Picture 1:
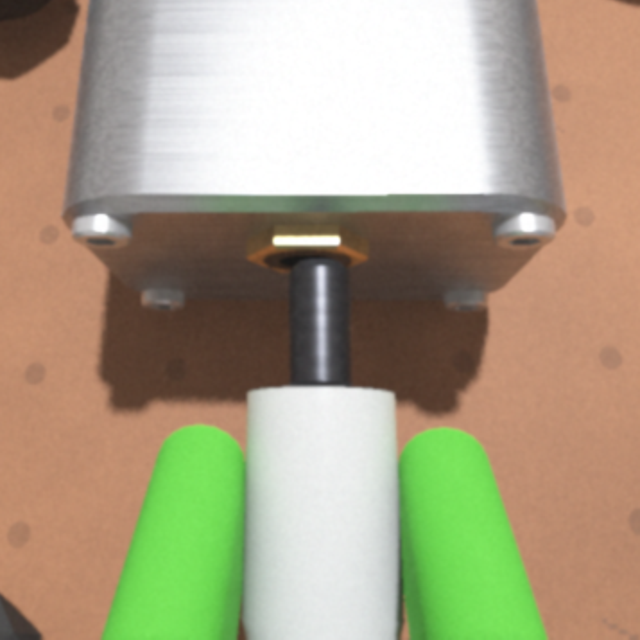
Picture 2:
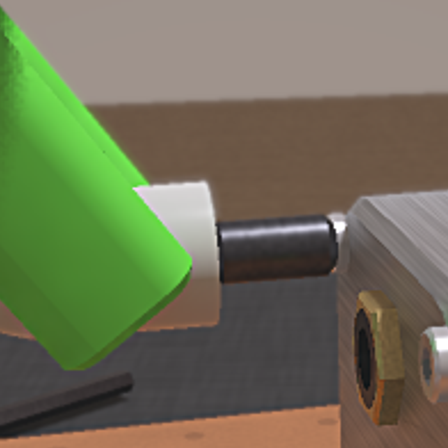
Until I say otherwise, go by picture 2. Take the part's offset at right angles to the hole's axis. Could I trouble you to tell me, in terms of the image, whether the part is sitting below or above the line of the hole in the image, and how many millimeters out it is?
Above, 10.4 mm

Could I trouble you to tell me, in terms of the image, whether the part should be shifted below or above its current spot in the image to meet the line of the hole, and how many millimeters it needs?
Below, 10.4 mm

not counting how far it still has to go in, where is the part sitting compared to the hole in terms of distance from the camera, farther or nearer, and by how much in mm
nearer, 4.4 mm
